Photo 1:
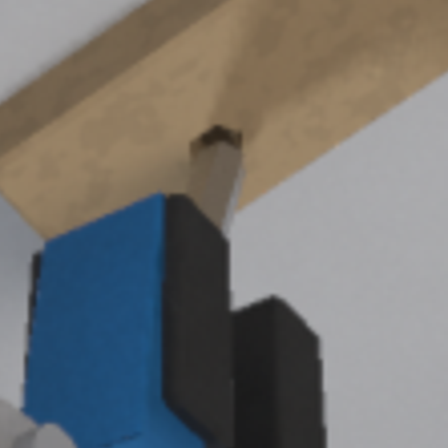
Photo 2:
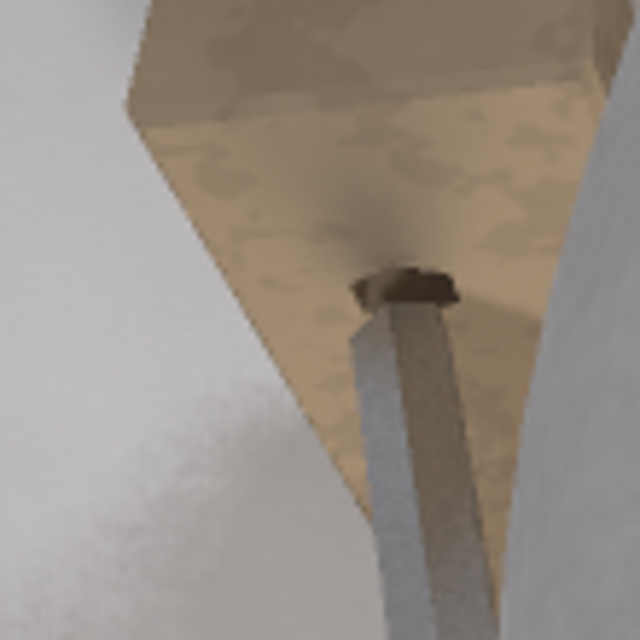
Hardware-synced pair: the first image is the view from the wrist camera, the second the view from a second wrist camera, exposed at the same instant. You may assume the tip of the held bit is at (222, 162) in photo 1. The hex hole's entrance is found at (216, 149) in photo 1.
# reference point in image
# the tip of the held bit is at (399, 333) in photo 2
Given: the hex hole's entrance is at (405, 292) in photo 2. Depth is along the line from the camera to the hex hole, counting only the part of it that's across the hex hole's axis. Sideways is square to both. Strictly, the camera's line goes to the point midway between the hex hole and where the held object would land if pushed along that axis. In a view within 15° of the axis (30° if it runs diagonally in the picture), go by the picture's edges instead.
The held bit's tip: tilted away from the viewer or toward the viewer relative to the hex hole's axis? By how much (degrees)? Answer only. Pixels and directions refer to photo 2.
Away, 23 deg
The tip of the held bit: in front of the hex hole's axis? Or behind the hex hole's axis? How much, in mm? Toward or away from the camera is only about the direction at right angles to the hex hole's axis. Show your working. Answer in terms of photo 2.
Photo 2: tip at (399, 333), hex hole at (405, 292)
Photo 1: tip at (222, 162), hex hole at (216, 149)
Let g be the gap along the axis, d the offset away from photo 2's camera, and s the offset to the right in photo 2
s ≈ 0.0 mm
In photo 2 it looks 1.7 mm out along the axis: 0.89 g + 0.45 d = 1.7
In photo 1 it looks 0.0 mm across the axis (right is positive): 0.99 d + 0.11 s = 0.0
Solving: g = 1.9 mm, d = 0.0 mm
=> 0.0 mm
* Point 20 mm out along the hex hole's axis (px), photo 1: (290, 304)
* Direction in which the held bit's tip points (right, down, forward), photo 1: [0.18, -0.55, 0.82]
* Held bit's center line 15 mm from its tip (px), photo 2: (441, 610)
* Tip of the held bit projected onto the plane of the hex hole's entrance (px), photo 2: (405, 292)
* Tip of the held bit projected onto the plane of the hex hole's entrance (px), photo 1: (216, 149)
